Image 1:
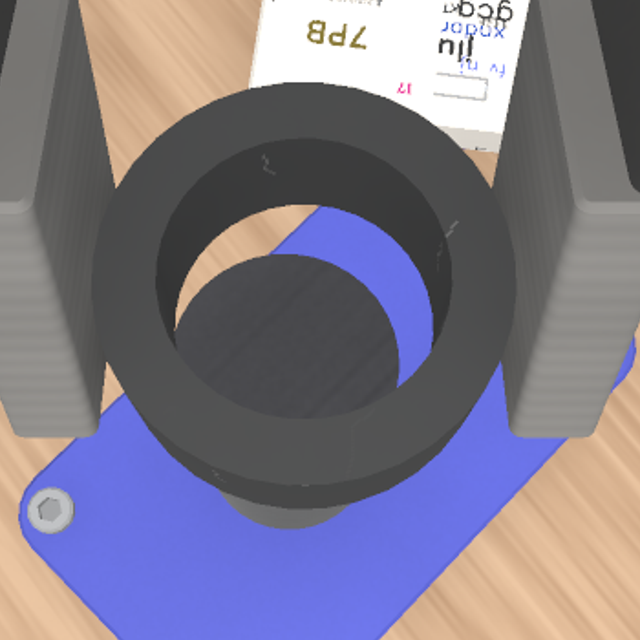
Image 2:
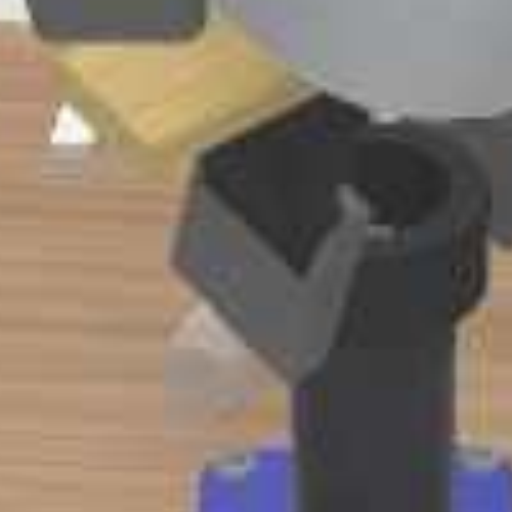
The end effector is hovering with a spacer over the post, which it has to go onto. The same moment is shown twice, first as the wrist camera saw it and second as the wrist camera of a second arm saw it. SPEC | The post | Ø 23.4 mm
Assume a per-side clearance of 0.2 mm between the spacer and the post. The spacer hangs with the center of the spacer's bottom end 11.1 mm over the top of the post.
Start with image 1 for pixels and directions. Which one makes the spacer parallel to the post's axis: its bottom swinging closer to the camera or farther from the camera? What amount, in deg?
0 degrees
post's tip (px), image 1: x=284, y=362
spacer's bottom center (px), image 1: x=303, y=324
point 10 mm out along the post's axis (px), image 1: x=282, y=334
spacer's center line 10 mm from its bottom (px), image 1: x=303, y=290
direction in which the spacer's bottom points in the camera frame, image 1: [0.00, 0.25, 0.97]
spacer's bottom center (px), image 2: x=363, y=275
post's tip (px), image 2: x=371, y=335
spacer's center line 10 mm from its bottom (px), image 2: x=362, y=212
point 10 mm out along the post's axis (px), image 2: x=370, y=274
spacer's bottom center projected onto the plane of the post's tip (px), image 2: x=364, y=343
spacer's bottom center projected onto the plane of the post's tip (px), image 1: x=303, y=356

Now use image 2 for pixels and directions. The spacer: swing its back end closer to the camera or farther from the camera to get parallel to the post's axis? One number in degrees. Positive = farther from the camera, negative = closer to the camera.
0
